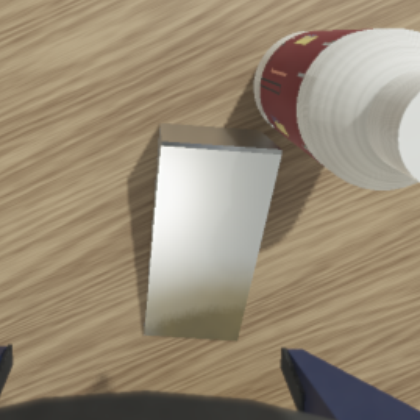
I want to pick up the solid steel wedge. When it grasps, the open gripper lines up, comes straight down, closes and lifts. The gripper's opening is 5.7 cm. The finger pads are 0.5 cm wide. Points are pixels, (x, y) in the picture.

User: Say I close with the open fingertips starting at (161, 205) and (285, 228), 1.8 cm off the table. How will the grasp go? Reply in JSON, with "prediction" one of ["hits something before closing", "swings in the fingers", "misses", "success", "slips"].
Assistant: {"prediction": "hits something before closing"}
